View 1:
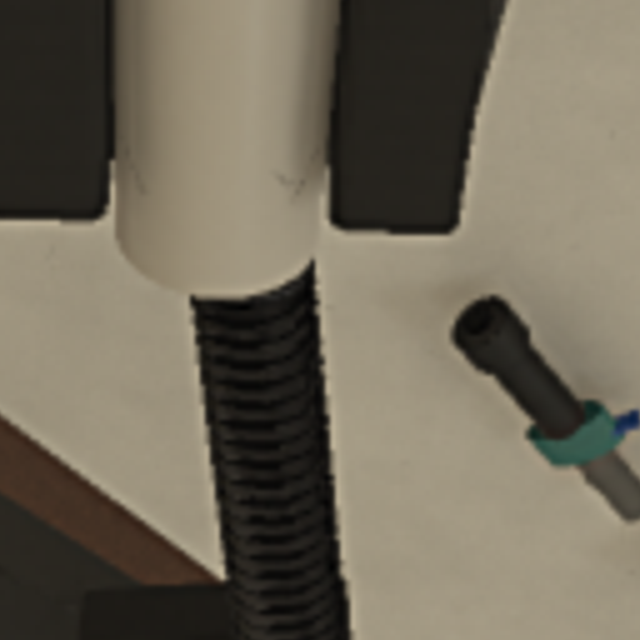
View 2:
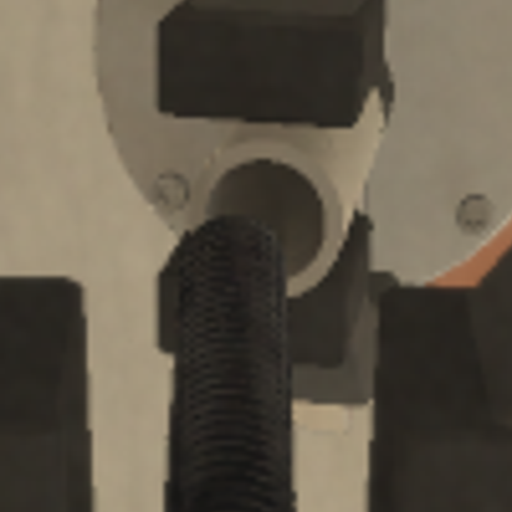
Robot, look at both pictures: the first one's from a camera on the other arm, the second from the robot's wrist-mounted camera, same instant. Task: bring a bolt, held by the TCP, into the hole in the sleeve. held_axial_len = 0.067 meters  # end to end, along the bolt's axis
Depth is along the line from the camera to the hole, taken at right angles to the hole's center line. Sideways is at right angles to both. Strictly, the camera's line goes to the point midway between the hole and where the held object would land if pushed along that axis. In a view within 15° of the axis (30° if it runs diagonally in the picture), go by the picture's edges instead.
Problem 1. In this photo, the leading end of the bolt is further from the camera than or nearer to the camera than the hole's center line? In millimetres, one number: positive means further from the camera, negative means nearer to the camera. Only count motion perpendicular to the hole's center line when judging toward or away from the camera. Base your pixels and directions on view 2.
3

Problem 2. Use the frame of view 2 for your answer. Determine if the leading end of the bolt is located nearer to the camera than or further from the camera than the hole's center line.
further

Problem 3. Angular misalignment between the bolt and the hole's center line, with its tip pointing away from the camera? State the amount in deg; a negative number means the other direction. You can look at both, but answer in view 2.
-3

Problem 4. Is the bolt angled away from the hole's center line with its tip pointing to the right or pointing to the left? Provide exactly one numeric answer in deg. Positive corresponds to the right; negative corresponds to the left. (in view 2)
-11

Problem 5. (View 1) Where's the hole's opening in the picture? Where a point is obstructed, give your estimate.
[217, 228]

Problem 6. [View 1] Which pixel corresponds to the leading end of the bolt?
[250, 259]

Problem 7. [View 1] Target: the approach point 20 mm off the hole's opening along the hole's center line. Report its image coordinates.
[210, 418]

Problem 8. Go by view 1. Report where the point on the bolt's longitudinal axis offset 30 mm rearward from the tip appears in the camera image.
[282, 558]

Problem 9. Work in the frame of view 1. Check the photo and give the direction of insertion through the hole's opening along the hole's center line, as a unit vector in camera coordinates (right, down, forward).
[0.04, -0.76, -0.65]

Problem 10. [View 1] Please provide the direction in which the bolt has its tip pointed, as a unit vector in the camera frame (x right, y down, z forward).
[-0.09, -0.85, -0.52]

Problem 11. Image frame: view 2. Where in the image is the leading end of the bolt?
[233, 262]

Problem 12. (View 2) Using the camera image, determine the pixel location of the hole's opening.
[265, 222]

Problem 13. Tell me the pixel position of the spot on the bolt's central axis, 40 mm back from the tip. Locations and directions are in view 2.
[230, 492]

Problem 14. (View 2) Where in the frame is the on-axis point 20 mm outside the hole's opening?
[231, 288]

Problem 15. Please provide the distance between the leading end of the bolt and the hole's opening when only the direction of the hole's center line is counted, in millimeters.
5 mm

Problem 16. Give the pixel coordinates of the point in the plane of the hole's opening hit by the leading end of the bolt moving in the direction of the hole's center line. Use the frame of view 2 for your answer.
[241, 247]

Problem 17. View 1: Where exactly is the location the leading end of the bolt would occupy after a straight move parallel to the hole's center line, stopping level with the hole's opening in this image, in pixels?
[252, 210]

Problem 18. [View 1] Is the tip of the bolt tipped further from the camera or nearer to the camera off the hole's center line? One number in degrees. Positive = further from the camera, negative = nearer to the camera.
9

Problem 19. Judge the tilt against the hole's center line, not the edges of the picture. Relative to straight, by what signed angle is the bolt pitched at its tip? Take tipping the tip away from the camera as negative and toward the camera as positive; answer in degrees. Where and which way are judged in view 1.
-9°

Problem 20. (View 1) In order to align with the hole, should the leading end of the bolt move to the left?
yes

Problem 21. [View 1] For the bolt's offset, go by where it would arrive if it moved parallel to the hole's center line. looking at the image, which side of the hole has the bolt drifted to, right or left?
right
